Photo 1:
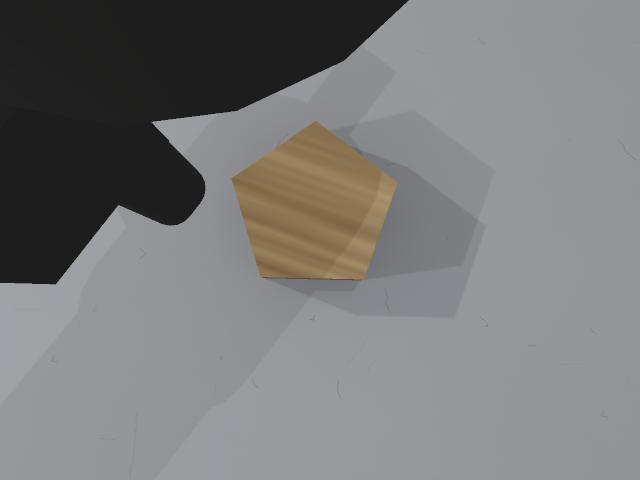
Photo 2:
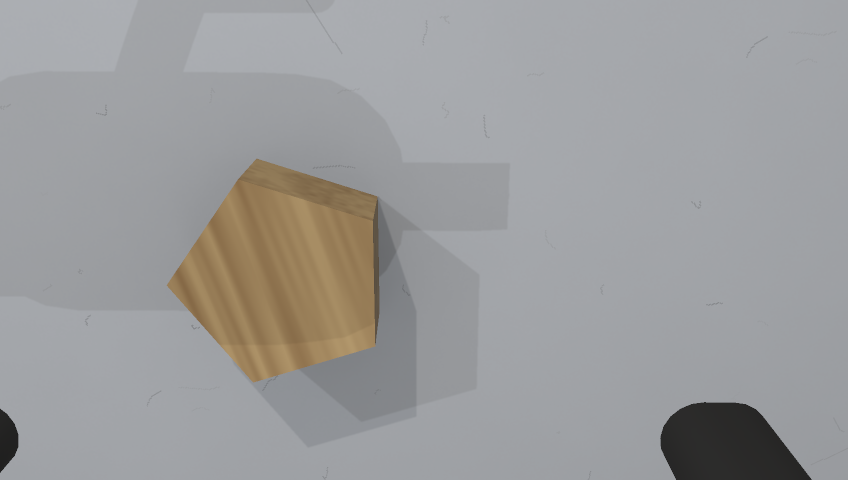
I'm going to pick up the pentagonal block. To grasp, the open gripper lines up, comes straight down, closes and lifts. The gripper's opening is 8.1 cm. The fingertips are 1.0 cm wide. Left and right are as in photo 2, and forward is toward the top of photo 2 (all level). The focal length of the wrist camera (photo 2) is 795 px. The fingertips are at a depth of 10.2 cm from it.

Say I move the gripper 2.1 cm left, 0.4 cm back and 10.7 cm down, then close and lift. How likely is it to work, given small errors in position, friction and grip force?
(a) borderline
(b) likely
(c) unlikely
b
